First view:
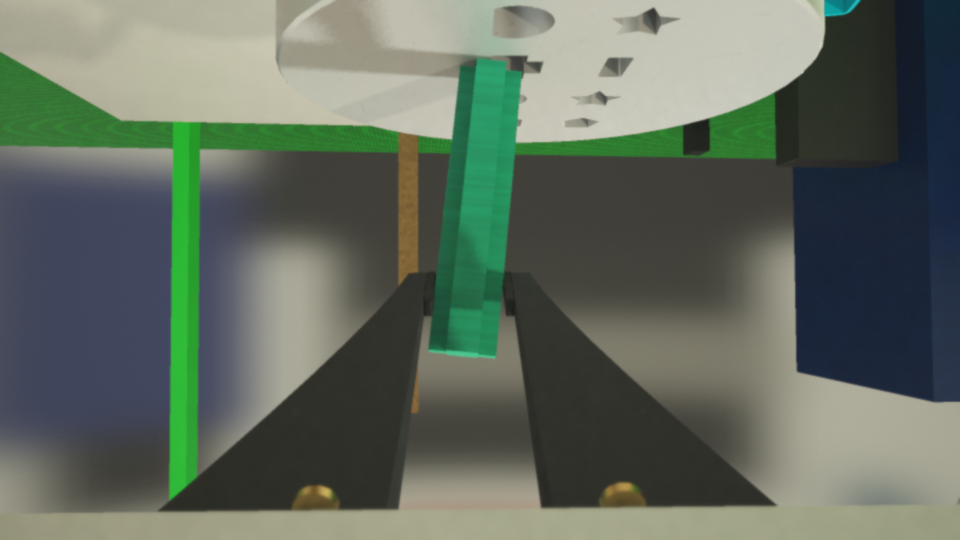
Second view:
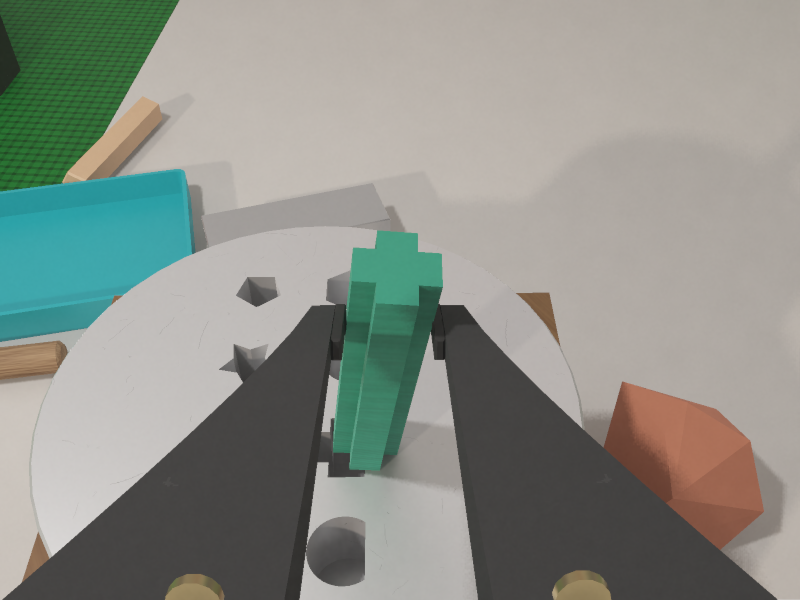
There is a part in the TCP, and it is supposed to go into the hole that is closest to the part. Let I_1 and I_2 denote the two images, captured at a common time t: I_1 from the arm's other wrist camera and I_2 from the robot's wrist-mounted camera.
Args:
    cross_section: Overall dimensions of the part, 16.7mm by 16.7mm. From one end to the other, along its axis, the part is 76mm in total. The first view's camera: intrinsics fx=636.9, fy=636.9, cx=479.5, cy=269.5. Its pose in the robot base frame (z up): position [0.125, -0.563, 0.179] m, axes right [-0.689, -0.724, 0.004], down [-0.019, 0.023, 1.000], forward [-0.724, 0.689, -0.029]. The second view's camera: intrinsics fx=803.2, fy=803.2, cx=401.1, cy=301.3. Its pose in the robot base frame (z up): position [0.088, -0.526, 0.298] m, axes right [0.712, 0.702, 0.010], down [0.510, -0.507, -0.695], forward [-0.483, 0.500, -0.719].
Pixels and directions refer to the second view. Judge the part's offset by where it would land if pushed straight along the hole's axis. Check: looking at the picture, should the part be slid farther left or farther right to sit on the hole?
Farther left
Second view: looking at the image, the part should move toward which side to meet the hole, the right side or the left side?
the left side
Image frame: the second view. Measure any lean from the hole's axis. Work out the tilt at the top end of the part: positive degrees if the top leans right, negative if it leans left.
+5°
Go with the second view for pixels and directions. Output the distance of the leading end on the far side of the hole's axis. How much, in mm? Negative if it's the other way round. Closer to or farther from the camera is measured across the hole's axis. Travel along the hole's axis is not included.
0.4
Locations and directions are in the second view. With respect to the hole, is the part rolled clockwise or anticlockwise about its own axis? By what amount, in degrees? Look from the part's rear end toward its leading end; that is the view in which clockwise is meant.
0°
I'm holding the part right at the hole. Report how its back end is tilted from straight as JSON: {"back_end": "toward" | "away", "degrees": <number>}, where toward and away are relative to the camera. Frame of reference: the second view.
{"back_end": "toward", "degrees": 10}
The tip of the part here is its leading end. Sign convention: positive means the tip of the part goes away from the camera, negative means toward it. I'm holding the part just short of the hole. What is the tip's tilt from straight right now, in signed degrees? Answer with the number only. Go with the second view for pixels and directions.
10
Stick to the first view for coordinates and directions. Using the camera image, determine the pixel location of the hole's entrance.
x=508, y=67
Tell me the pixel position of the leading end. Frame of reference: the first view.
x=490, y=75
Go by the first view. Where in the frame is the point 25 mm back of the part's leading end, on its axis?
x=481, y=161
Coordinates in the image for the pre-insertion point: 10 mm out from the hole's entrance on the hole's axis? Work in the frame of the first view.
x=508, y=104
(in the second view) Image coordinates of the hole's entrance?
x=347, y=446
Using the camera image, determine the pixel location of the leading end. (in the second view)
x=365, y=439
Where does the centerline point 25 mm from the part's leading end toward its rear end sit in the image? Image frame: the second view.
x=373, y=395
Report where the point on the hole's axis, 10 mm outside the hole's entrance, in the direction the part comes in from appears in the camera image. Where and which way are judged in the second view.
x=345, y=424
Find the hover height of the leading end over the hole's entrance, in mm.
2.0 mm
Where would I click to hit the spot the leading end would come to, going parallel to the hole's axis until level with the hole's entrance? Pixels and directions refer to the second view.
x=365, y=444
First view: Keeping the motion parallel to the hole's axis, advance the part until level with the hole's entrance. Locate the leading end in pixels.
x=490, y=68
